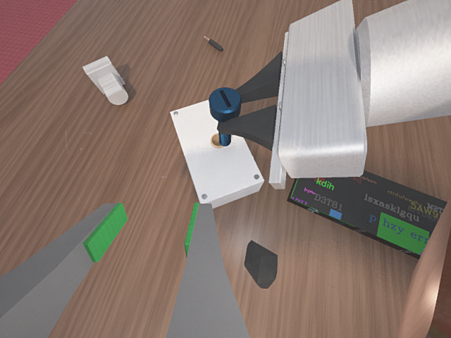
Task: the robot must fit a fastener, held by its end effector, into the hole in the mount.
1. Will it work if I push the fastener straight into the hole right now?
No. Shift the fastener 6 mm left and 3 mm farther from the camera. Then guide it straight in.
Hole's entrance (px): (218, 139)
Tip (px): (225, 141)
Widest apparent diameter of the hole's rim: 14 px
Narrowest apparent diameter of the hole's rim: 12 px
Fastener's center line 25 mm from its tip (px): (225, 125)
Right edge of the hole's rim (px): (225, 139)
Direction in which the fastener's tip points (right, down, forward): [0.00, 0.36, 0.93]
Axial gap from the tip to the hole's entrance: 1 mm
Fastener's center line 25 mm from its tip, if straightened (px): (224, 125)
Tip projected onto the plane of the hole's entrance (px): (225, 142)
